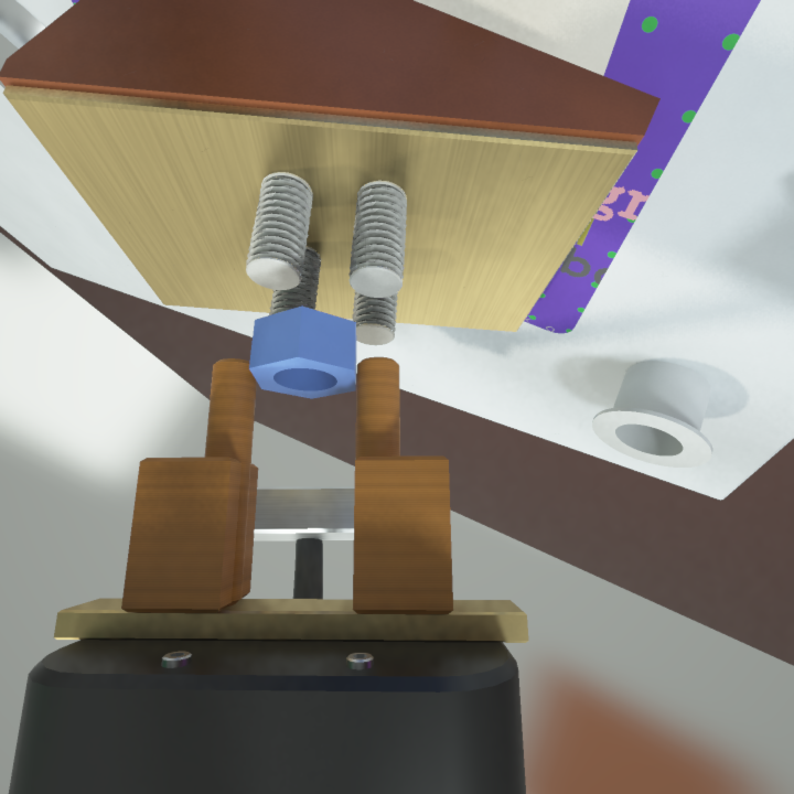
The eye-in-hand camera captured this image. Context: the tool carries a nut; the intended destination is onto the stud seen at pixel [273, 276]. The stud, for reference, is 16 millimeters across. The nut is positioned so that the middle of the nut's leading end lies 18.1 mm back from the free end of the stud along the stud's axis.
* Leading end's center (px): (308, 333)
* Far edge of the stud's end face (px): (272, 289)
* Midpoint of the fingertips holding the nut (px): (306, 362)
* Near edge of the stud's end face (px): (274, 261)
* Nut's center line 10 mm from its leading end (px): (306, 367)
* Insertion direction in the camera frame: [0.06, -0.93, 0.35]
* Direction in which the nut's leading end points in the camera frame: [0.00, -0.94, 0.35]
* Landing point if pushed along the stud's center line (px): (316, 276)
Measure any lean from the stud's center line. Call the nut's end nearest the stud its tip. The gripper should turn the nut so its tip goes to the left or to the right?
So the tip goes to the right.
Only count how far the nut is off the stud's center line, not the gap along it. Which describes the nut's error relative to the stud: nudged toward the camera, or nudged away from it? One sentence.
It's nudged toward the camera.
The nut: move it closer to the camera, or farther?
Farther
